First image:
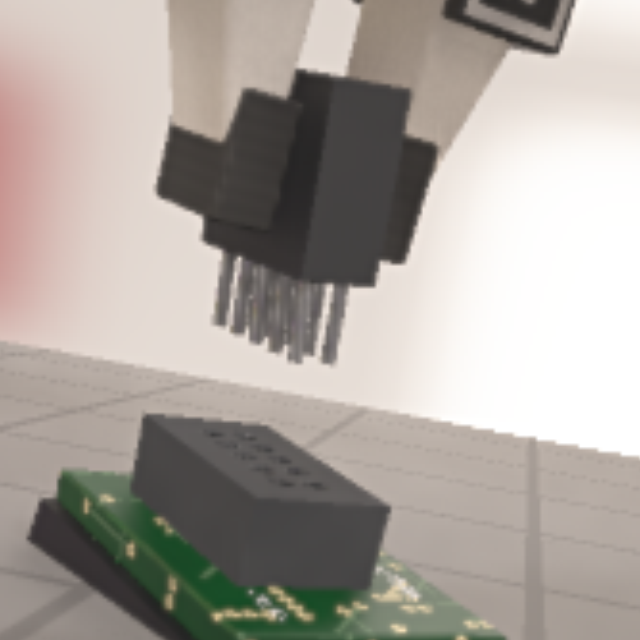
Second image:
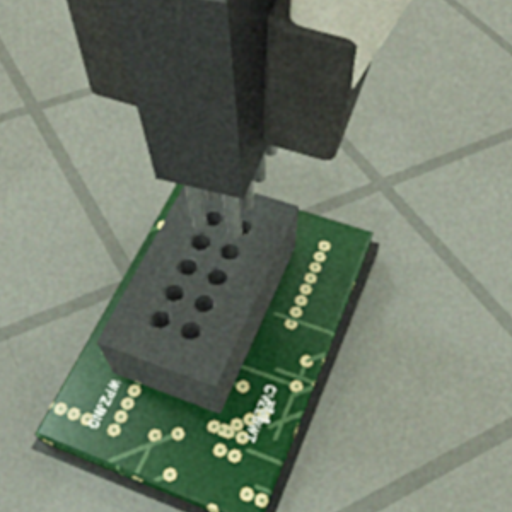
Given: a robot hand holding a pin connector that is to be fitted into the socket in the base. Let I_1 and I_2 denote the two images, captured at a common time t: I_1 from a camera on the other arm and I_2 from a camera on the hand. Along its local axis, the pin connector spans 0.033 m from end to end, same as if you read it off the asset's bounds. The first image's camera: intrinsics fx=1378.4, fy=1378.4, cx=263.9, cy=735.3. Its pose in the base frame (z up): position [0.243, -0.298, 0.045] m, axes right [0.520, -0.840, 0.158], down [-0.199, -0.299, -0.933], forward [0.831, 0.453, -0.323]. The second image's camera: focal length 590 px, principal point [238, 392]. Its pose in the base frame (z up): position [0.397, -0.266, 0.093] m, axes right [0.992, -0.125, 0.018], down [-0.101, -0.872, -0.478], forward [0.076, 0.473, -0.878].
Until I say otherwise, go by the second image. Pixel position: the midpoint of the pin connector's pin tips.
[242, 173]

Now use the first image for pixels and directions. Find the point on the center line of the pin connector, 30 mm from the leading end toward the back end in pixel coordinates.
[311, 100]

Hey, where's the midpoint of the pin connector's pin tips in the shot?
[271, 343]

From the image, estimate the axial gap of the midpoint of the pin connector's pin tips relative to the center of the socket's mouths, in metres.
0.0130 m

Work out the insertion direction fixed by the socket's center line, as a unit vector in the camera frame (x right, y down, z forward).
[-0.21, 0.88, 0.42]

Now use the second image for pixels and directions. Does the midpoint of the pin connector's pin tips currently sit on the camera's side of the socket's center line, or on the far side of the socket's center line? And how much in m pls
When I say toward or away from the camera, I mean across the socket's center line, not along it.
Far side, 0.0069 m

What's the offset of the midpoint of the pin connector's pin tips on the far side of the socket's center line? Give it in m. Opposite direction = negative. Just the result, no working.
0.0069

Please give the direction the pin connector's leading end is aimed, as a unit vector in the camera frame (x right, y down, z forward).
[0.07, 0.41, 0.91]

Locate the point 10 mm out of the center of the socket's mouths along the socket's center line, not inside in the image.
[196, 230]

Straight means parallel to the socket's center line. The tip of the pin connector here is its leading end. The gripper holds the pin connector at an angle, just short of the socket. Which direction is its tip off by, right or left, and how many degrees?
Right, 2 degrees

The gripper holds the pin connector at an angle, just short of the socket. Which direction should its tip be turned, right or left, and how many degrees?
Left, 2 degrees

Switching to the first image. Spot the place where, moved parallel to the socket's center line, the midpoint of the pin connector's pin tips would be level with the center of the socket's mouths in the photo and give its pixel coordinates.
[251, 437]

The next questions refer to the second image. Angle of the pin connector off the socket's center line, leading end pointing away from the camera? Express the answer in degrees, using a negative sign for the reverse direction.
-2

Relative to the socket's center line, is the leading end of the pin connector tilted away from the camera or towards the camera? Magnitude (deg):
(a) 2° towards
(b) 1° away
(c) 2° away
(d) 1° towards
a

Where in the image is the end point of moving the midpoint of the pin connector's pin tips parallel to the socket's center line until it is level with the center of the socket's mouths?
[244, 231]

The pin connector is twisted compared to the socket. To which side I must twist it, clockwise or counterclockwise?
Clockwise

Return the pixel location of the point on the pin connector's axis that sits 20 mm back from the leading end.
[231, 38]

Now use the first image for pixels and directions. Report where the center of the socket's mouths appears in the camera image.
[261, 457]

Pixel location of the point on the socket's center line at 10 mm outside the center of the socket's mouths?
[278, 382]

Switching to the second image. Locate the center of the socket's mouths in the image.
[202, 271]
